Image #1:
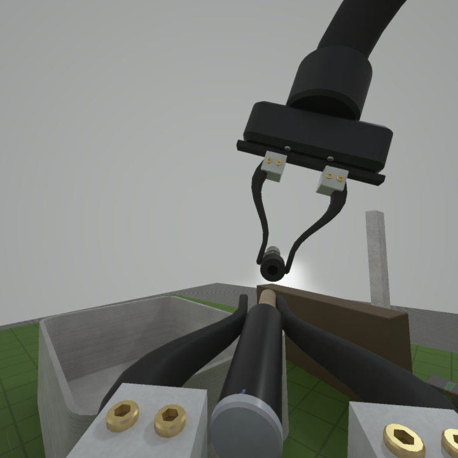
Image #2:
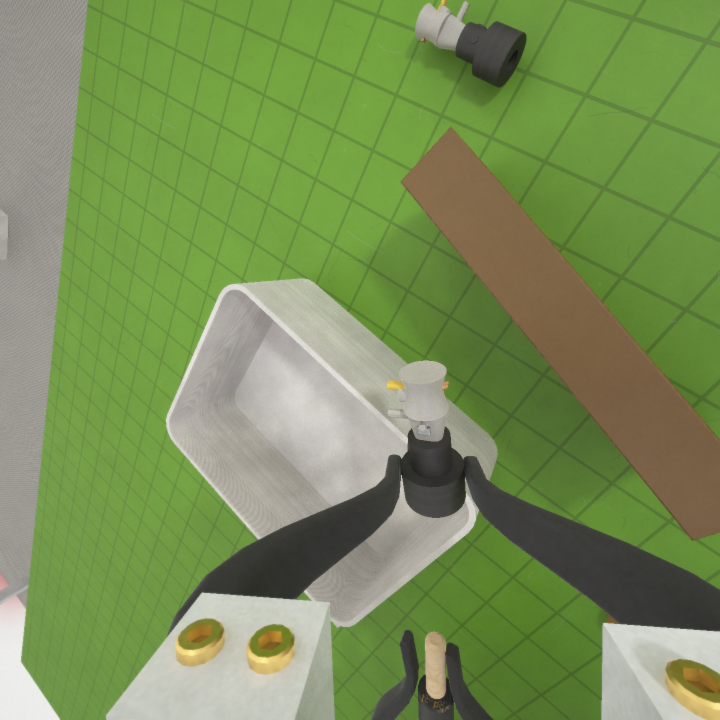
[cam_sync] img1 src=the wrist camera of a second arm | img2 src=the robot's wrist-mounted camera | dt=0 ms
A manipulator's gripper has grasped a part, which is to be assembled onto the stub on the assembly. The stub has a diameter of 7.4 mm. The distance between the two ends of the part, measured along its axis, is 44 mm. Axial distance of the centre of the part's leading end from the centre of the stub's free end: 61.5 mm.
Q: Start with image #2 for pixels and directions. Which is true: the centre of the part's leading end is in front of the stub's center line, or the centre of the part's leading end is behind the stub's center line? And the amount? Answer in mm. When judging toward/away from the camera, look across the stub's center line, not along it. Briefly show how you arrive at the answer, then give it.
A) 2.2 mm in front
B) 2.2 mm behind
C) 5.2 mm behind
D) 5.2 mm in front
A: Image #2: leading end at (434, 493), stub at (435, 639)
Image #1: leading end at (272, 270), stub at (268, 295)
Let g be the gap along the axis, d the offset away from image #2's camera, and s the offset to the right in image #2
s ≈ 0.1 mm
In image #2 it looks 36.5 mm out along the axis: 0.56 g + 0.83 d = 36.5
In image #1 it looks 18.3 mm out along the axis: 0.33 g - 0.94 d - 0.09 s = 18.3
Solving: g = 61.9 mm, d = 2.2 mm
Answer: B
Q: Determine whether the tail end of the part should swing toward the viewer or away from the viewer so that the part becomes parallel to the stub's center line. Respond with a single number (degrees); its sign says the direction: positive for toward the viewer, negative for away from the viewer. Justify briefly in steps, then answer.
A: If it were straight, the part would be seen about 51° from end-on
It's seen about 44° from end-on
Its tail end leans 51 - 44 = 7° toward the viewer, so its leading end points away from the viewer
Answer: -7
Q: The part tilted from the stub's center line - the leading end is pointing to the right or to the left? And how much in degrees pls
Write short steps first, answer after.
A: Leading end at (434, 493)
30 mm back along its center line: (426, 414)
If it were straight, that would be at (434, 407)
The difference has a component of 7.4 px to the left
At about 3.63 px/mm, that's 7.4 / 3.63 = 2.0 mm
Its tail end leans asin(2.0 / 30) = 4° that way, so its leading end points to the right
Answer: Right, 4°
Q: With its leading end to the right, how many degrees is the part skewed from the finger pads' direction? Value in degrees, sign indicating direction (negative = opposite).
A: 4
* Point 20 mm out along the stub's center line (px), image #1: (270, 283)
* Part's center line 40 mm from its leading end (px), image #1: (272, 253)
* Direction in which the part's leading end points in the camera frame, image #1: [-0.19, 0.19, -0.96]
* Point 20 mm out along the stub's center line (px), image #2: (435, 598)
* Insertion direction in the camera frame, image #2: [0.07, 0.94, 0.33]
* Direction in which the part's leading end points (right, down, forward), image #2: [0.16, 0.89, 0.43]
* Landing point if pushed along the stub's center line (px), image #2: (435, 632)
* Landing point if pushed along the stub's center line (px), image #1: (267, 299)
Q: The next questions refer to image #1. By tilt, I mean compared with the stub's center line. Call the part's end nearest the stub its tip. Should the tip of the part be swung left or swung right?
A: It should be swung left.
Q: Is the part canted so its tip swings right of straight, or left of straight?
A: Right
